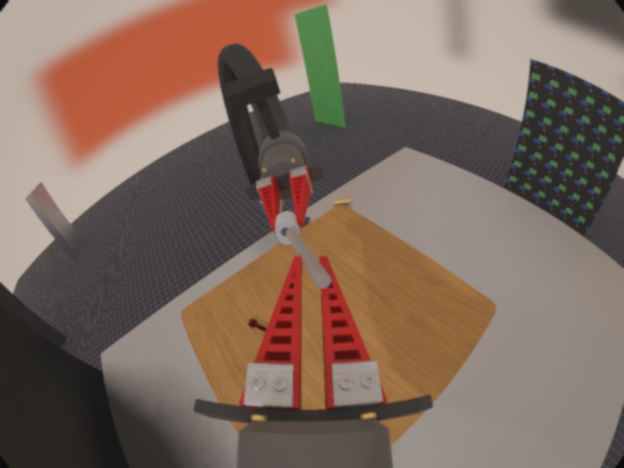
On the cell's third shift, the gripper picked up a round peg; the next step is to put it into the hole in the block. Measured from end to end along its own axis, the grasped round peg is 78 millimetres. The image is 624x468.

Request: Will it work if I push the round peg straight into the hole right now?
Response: No. Tilt the round peg's rear end 11° left and 10° away from the camera, pivoting on its tip. Move the round peg 3.9 mm left and 2.5 mm away from the camera. Then guide it straight in.
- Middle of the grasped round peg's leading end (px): [290, 232]
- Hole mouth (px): [285, 232]
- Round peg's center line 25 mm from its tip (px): [298, 243]
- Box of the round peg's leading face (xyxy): [285, 227, 295, 237]
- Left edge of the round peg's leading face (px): [285, 232]
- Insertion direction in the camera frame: [-0.08, -0.48, 0.88]
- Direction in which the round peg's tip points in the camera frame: [-0.28, -0.31, 0.91]
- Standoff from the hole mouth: 5.6 mm
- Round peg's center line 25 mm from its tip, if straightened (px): [290, 250]
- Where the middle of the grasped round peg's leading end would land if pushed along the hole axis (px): [290, 229]
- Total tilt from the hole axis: 15°
